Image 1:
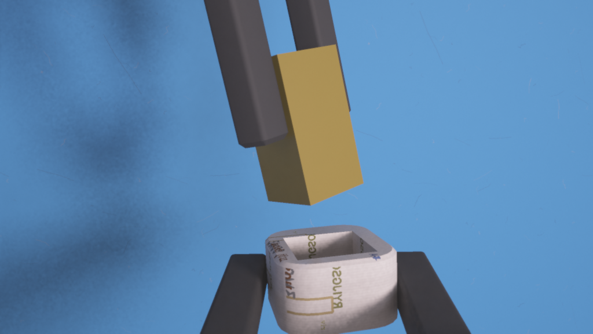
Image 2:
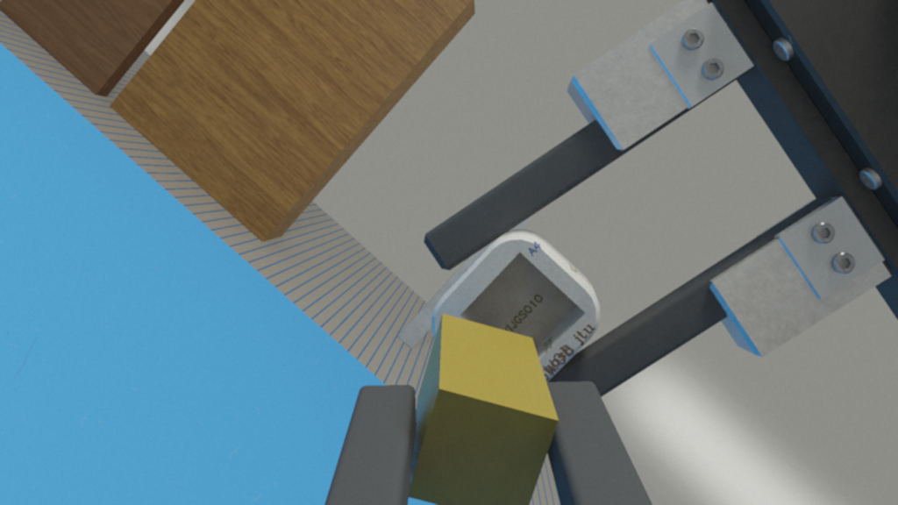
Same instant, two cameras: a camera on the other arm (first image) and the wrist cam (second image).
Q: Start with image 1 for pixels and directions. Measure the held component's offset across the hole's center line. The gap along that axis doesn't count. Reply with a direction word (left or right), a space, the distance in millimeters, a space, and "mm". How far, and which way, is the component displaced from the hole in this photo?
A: left 2.8 mm
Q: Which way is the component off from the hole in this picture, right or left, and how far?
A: Left, 2.8 mm
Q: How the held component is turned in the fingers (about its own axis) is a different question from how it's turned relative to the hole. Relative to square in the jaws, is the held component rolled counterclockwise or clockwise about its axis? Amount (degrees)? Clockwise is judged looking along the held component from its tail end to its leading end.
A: clockwise, 17.2 degrees
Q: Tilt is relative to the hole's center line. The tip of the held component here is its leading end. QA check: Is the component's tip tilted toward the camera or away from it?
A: The tip is tilted 2.6° away from the camera.
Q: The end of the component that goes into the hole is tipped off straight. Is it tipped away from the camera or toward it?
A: away
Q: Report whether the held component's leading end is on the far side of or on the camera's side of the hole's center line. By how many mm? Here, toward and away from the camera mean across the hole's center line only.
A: far side, 13.4 mm
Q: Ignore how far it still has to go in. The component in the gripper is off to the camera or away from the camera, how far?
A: Away from the camera, 13.4 mm.
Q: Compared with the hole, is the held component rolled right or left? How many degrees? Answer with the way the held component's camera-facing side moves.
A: right, 26.0 degrees
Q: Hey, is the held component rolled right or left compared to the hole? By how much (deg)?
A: right, 26.0 degrees
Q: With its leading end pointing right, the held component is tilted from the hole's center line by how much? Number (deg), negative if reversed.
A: 9.7
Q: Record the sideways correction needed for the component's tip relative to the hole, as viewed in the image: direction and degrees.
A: Left, 9.7°
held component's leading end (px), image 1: [315, 192]
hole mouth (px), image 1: [327, 244]
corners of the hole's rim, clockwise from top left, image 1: [283, 238], [352, 231], [377, 251], [297, 260]
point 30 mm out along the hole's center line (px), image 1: [322, 128]
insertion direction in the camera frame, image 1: [0.05, 0.99, 0.13]
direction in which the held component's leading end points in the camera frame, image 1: [0.22, 0.96, 0.16]
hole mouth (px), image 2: [522, 314]
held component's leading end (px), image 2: [474, 367]
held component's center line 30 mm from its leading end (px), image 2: [479, 433]
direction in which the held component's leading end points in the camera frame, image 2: [0.00, -0.22, 0.97]
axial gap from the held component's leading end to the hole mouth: 11.3 mm
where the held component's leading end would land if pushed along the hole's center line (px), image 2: [479, 354]
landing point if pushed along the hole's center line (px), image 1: [316, 231]
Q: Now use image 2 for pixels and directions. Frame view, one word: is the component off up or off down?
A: down
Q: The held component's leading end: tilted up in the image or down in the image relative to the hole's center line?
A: up
